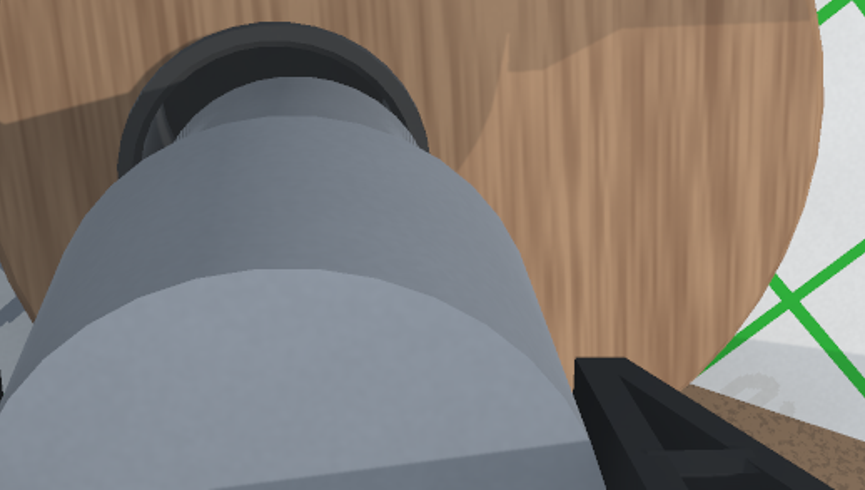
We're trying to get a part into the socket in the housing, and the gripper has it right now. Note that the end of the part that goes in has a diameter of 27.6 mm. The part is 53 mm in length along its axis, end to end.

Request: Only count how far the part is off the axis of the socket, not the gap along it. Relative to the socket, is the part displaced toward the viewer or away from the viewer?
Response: Away from the viewer
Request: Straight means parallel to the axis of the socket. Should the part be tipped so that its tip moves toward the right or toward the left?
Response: Its tip should move toward the left.
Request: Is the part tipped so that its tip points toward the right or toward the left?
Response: Its tip points toward the right.
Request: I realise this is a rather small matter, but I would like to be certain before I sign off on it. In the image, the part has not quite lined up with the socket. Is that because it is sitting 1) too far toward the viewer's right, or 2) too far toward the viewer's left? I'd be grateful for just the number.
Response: 1
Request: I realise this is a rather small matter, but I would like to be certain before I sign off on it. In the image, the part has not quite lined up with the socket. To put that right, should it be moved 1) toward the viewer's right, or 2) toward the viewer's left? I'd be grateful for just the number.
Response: 2
